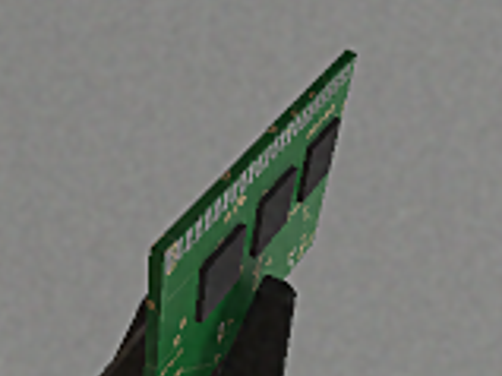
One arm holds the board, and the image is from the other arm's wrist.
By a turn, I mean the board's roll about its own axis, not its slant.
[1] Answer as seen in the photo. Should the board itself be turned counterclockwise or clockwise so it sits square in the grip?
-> Counterclockwise

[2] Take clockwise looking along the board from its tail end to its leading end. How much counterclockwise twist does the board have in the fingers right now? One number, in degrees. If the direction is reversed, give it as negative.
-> +12.5

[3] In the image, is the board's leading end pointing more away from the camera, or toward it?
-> Toward

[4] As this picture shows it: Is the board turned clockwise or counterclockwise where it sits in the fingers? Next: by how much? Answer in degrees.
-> Clockwise, 12.5°

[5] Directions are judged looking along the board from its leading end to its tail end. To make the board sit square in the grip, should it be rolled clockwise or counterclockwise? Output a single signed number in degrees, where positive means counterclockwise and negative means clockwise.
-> +12.5
